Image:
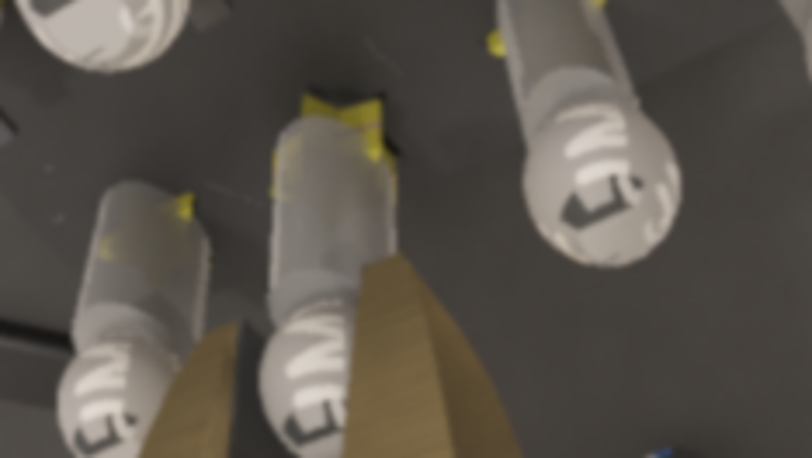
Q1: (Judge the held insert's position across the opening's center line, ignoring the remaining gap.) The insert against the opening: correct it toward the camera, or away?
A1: away
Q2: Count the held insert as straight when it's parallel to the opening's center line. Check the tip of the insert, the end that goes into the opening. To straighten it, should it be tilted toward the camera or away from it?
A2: Away from it
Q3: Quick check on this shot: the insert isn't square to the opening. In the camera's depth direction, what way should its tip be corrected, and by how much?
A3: Away from the camera, 7°
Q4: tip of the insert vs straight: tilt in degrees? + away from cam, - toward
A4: -7°
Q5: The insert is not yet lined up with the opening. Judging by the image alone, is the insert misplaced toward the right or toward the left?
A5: Toward the left
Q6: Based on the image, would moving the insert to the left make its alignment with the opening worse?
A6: Yes
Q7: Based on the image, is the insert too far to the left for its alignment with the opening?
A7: Yes
